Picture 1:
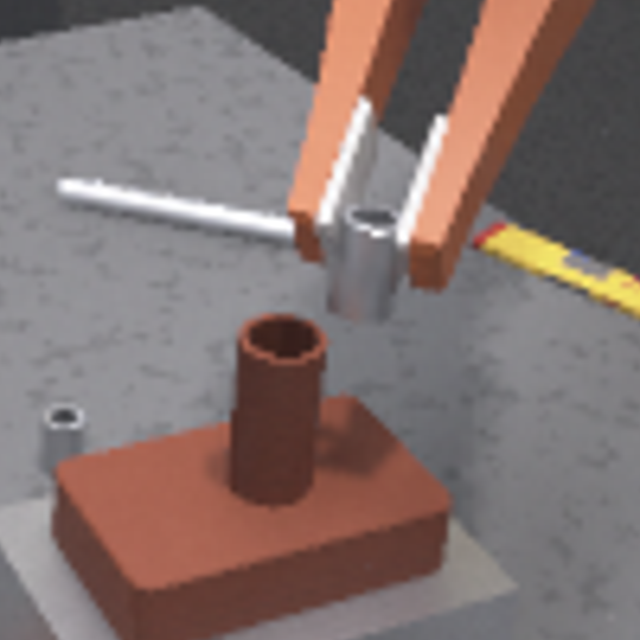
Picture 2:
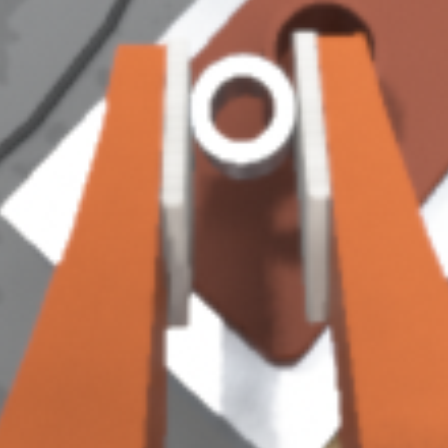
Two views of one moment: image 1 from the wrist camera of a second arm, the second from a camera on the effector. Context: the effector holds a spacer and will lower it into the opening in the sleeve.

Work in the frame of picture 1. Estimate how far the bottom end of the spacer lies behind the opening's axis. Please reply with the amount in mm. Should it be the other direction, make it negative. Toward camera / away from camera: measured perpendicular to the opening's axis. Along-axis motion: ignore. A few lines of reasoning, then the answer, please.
Picture 1: bottom at x=358, y=308, opening at x=283, y=337
Picture 2: bottom at x=246, y=128, opening at x=325, y=49
Let g be the gap along the axis, d the offset away from picture 1's camera, and s the offset to the right in picture 1
s ≈ 11.4 mm
In picture 1 it looks 5.8 mm out along the axis: 0.85 g + 0.53 d - 0.01 s = 5.8
In picture 2 it looks -9.8 mm out along the axis: 0.29 g - 0.86 d - 0.42 s = -9.8
Solving: g = 2.7 mm, d = 6.8 mm
Final answer: 6.8
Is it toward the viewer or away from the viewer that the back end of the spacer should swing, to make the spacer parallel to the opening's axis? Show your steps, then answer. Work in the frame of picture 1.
If it were straight, the spacer would be seen about 59° from end-on
It's seen about 65° from end-on
Its back end leans 65 - 59 = 6° away from the viewer, so its bottom points toward the viewer
Final answer: toward
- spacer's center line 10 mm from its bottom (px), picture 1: x=368, y=252
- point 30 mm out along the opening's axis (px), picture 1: x=300, y=169
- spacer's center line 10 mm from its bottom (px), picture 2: x=244, y=116
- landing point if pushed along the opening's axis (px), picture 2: x=246, y=134
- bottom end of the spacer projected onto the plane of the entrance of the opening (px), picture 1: x=357, y=323
